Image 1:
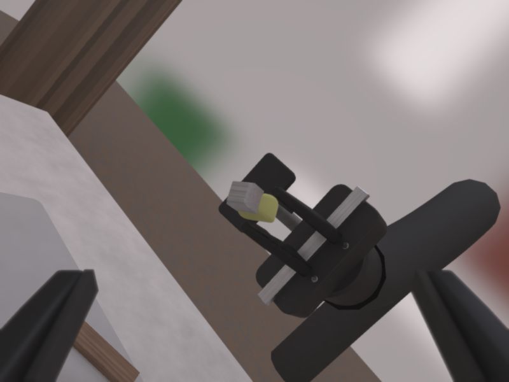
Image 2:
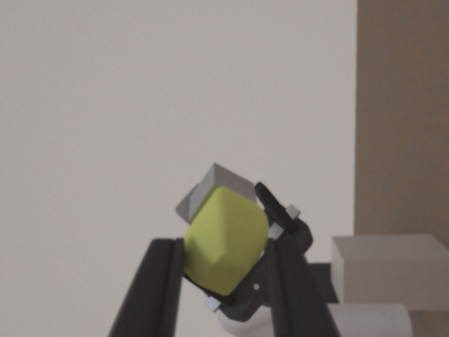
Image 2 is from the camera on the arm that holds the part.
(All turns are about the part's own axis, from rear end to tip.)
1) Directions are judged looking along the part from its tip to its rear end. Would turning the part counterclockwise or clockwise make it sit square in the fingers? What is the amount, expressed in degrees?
clockwise, 32°
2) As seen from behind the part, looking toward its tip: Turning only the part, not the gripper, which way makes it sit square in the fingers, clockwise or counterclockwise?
counterclockwise
